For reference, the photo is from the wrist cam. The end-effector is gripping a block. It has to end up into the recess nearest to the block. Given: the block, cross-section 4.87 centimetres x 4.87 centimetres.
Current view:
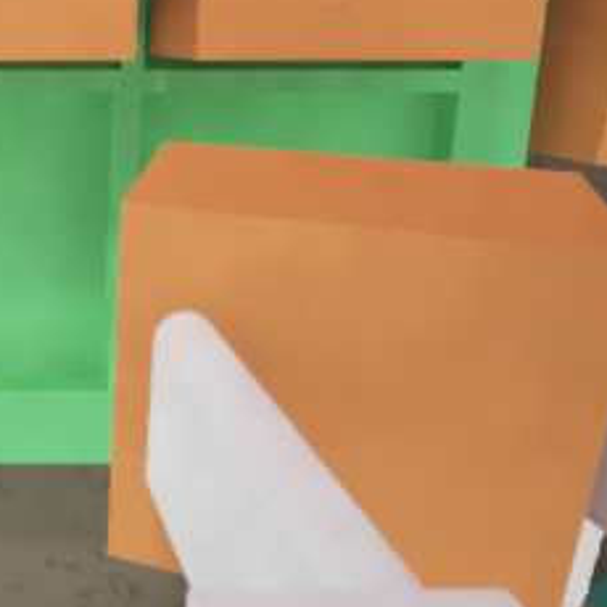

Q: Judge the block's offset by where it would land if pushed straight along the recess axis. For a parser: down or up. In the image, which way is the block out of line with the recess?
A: down
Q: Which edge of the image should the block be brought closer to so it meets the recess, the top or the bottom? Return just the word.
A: top
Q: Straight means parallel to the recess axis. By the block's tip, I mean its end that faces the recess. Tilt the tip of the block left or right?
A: Left
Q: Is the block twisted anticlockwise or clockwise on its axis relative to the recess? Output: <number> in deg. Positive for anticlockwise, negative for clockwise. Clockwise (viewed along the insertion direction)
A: 0
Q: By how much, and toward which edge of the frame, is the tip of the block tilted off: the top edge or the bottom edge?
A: 7° toward the top edge
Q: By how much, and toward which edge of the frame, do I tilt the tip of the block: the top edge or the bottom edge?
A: 7° toward the bottom edge
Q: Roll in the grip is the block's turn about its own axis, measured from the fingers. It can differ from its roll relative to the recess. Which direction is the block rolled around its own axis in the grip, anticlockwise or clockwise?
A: anticlockwise
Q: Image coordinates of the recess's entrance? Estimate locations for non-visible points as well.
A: [288, 246]
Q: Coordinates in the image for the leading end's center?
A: [334, 324]
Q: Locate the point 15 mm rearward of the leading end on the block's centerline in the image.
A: [332, 375]
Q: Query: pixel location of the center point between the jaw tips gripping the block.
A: [381, 404]
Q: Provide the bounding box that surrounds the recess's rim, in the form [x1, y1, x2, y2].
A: [128, 92, 459, 390]
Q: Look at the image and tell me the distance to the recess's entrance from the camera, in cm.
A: 16.4 cm
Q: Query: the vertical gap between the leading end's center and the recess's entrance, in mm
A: 33 mm
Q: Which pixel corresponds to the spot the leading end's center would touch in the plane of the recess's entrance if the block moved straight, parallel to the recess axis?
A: [253, 262]
